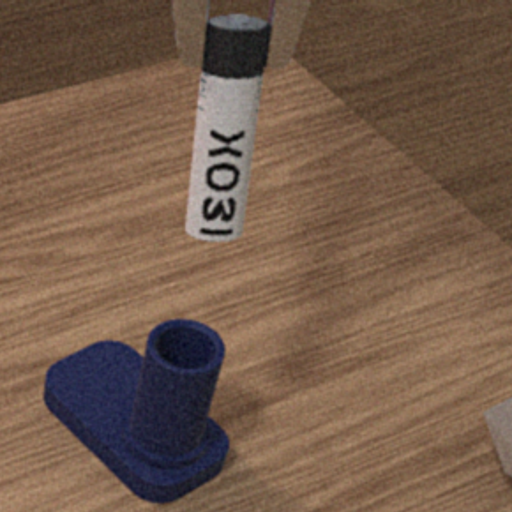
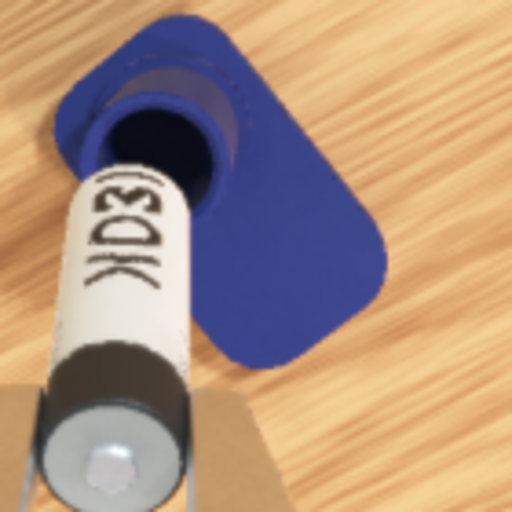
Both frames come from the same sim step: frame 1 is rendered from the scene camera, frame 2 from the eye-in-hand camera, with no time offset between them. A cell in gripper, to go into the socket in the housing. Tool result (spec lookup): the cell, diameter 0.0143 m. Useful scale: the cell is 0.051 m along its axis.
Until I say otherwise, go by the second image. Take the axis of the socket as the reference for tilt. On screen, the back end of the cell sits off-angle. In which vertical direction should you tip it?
Up

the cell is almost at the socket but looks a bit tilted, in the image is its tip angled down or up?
its tip is angled up.

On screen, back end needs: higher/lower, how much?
Higher, 16.4°

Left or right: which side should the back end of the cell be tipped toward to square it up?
Left

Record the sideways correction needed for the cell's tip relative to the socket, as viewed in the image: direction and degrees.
Right, 3.3°
